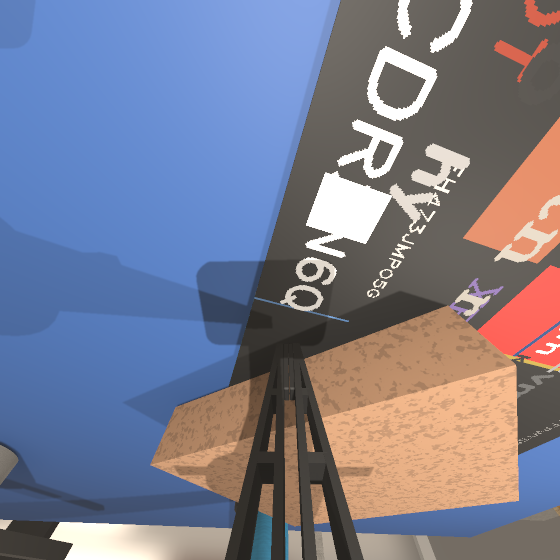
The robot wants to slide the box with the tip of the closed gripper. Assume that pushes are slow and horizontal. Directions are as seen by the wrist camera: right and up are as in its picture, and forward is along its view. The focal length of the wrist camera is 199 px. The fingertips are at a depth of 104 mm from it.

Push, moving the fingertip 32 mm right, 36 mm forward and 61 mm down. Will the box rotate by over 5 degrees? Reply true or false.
false

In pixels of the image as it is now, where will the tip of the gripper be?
[332, 418]

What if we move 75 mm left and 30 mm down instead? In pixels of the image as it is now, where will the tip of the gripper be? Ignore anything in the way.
[146, 406]

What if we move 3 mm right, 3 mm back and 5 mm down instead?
[294, 361]

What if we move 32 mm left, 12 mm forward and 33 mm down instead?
[233, 397]

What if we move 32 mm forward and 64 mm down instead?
[286, 425]

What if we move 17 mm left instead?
[255, 349]
